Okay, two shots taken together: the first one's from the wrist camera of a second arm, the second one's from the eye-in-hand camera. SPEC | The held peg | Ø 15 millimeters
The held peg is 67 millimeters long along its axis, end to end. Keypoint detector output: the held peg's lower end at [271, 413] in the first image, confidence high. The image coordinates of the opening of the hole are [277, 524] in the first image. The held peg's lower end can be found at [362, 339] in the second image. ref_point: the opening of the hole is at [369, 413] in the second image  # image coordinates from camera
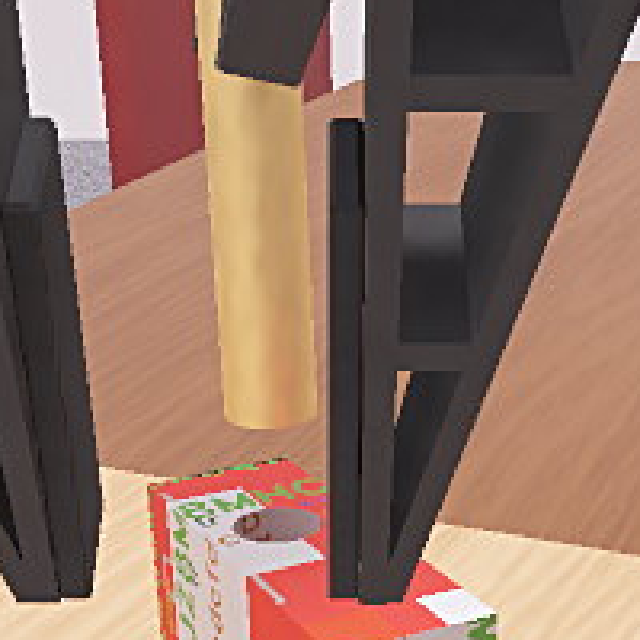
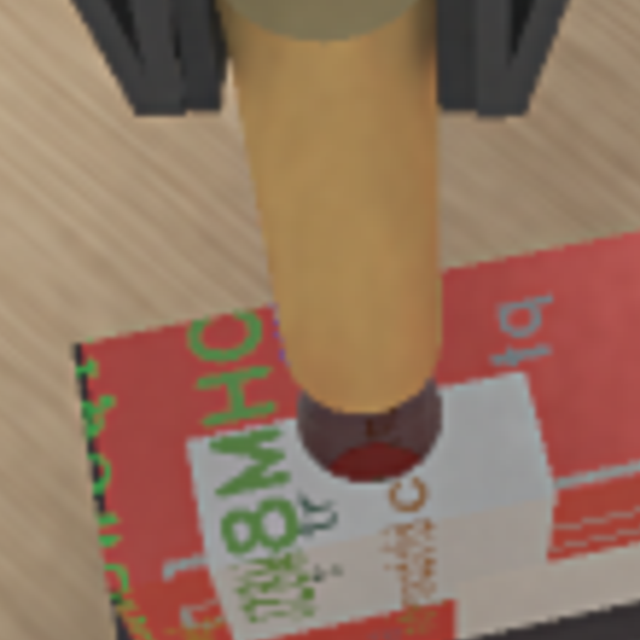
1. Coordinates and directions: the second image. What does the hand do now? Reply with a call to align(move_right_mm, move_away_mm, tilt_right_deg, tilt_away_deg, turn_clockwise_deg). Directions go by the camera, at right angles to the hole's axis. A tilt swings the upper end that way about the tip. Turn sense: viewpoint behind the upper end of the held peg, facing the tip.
align(0.0, 0.0, 0, 0, 0)
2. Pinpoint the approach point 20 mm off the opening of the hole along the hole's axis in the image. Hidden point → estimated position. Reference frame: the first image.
[270, 410]
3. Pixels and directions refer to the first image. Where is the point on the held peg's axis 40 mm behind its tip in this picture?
[256, 161]
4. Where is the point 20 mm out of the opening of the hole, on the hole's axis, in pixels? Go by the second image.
[362, 337]
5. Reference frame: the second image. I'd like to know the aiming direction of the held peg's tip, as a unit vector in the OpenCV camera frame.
[-0.01, 0.46, 0.89]
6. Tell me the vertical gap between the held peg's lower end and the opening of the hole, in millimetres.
20 mm
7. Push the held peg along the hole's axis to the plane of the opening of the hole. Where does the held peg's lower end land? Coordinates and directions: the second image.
[369, 413]
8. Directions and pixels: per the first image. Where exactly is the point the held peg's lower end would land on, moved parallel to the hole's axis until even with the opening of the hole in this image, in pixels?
[277, 524]
